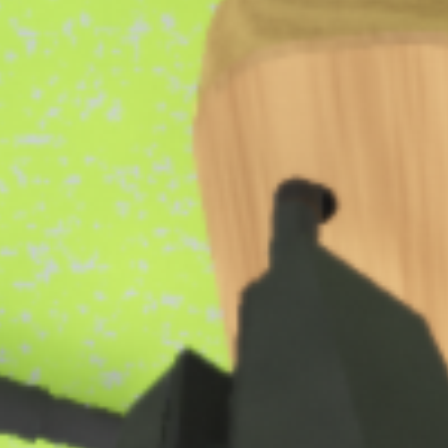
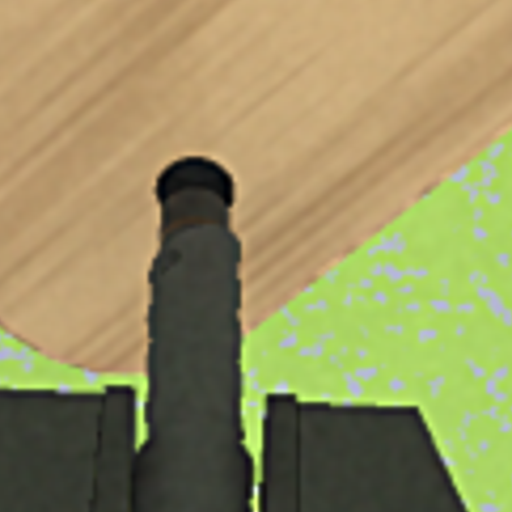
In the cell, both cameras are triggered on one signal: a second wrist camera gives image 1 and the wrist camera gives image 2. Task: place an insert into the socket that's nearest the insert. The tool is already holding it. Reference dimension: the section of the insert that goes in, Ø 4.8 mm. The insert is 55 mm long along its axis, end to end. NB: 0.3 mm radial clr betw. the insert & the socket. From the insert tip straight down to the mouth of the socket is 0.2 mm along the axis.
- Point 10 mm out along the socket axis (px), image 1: (310, 258)
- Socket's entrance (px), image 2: (195, 191)
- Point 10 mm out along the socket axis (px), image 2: (191, 271)
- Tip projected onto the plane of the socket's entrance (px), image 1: (297, 195)
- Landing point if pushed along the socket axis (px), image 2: (195, 214)
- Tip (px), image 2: (195, 216)
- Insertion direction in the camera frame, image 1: [-0.02, -0.61, 0.79]
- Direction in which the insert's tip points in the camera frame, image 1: [0.00, -0.63, 0.78]
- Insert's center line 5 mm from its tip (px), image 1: (295, 223)
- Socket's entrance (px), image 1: (311, 204)

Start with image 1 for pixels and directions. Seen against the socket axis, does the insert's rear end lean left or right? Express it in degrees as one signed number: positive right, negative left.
-1.0

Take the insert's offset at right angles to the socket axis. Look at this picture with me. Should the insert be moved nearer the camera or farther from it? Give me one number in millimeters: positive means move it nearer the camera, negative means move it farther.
-1.1 mm
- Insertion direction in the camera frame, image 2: [-0.02, -0.61, 0.79]
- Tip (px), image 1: (297, 196)
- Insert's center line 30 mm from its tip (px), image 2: (192, 485)
